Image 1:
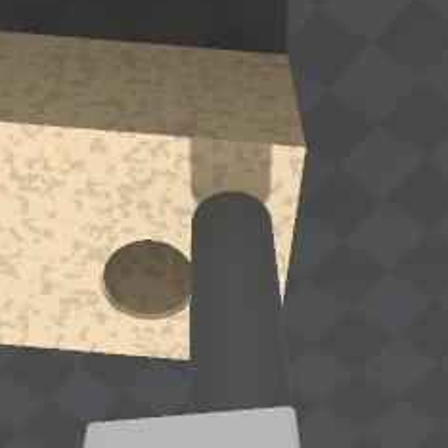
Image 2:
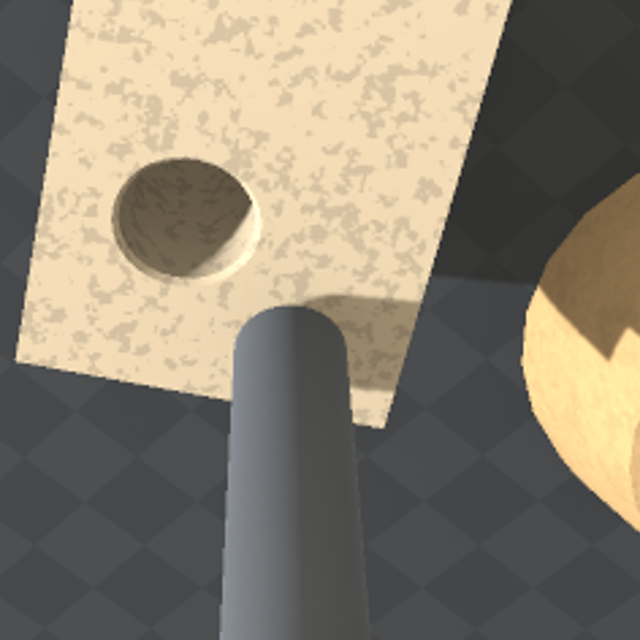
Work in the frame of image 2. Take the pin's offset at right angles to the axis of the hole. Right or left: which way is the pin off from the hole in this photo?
It's off to the right.

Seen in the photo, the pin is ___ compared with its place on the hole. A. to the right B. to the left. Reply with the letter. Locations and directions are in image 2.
A

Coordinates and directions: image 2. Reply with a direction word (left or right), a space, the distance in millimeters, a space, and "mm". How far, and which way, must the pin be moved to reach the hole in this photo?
left 9.0 mm

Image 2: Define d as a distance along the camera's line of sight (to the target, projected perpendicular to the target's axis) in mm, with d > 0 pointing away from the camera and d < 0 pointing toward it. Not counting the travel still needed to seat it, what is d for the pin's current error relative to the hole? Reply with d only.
10.5

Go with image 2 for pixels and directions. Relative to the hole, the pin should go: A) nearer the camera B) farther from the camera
A
